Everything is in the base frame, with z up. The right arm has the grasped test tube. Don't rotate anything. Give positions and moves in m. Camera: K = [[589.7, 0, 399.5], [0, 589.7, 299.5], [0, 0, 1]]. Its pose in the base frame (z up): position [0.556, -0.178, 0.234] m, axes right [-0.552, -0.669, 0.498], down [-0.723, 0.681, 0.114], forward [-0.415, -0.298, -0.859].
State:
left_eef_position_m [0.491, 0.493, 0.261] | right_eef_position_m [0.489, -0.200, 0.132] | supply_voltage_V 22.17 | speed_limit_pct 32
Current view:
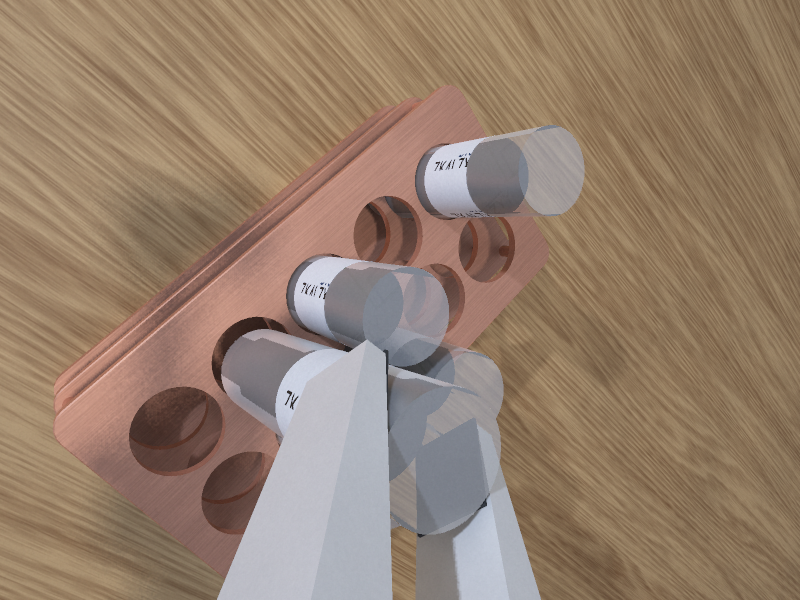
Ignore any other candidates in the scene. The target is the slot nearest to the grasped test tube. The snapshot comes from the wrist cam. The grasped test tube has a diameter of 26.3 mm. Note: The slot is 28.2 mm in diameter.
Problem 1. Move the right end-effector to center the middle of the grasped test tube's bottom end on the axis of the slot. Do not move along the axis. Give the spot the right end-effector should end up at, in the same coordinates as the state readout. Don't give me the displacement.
[0.491, -0.201, 0.132]
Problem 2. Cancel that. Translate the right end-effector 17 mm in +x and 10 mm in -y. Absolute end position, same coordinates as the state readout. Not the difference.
[0.506, -0.210, 0.132]
